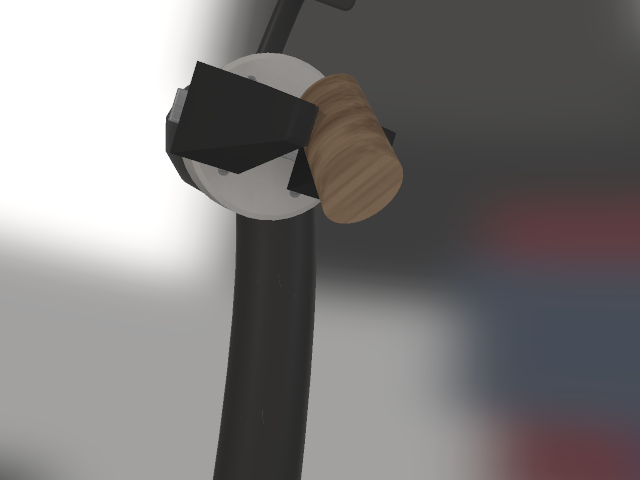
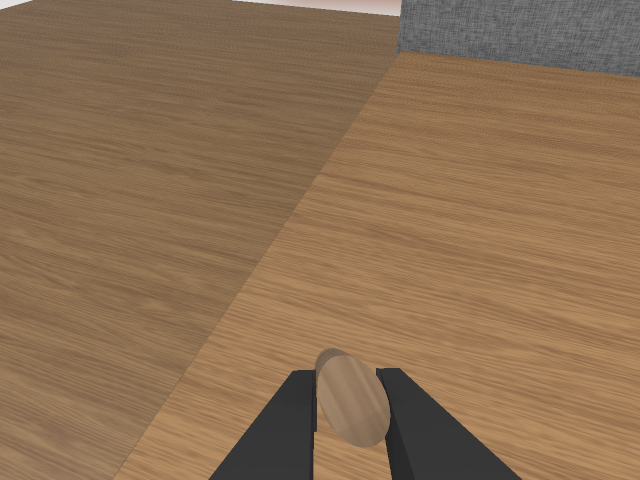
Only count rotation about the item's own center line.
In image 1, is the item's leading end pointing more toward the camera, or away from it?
toward

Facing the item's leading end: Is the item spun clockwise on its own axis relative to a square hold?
yes

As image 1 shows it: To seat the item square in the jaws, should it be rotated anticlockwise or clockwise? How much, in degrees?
anticlockwise, 27°

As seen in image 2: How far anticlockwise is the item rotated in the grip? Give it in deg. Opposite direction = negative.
27
